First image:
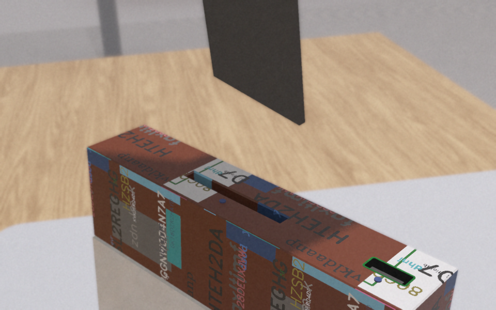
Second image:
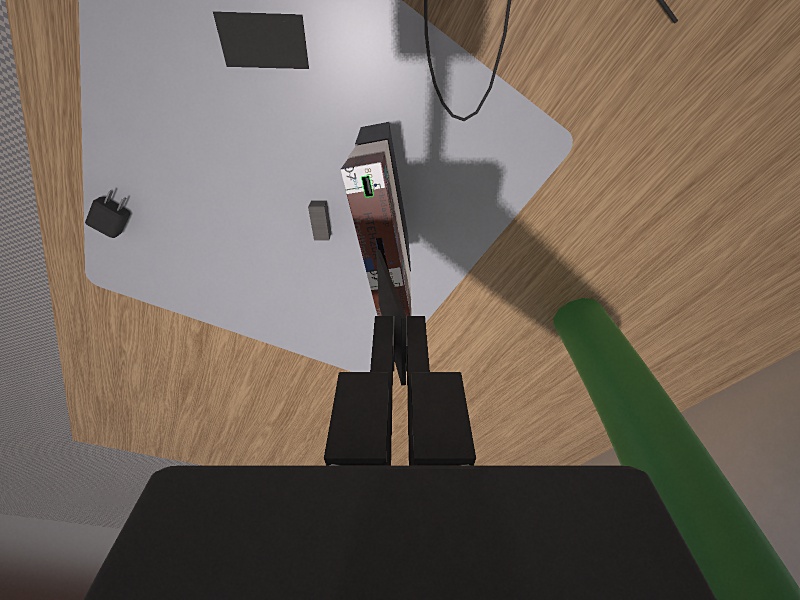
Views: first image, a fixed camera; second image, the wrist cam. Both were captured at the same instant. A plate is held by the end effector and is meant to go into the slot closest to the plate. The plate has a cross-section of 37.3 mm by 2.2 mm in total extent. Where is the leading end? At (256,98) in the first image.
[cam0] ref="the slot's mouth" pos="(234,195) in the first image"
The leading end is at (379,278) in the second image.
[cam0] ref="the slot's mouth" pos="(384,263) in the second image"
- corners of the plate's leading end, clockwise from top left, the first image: (213,76), (219,74), (305,123), (299,126)
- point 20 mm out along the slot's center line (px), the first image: (235,136)
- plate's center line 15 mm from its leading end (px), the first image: (251,50)
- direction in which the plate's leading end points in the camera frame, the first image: [0.10, 0.80, 0.60]
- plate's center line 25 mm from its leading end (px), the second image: (385,298)
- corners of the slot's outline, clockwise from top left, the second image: (375,238), (381,237), (391,286), (386,287)
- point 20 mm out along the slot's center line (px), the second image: (382,277)
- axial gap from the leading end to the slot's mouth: 34 mm
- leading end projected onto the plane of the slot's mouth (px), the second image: (381,254)
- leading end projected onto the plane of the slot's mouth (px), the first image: (252,203)
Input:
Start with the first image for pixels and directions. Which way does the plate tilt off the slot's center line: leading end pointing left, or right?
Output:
right
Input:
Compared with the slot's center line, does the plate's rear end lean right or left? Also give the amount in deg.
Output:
7° left
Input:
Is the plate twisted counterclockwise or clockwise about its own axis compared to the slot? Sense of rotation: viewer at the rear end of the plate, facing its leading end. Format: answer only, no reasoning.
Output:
clockwise
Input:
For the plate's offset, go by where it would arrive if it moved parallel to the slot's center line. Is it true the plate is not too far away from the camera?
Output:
Yes
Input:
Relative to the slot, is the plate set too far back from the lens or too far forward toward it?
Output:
Too far forward toward the lens, 5 mm.
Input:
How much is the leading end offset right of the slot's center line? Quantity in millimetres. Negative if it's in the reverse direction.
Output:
6
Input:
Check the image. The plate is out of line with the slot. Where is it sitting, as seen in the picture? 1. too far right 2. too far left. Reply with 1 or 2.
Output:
1
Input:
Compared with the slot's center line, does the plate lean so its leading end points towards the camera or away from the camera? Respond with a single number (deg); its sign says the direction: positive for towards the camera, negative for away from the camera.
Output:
-9
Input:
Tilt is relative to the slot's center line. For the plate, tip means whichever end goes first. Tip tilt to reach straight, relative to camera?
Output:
9° toward the camera.
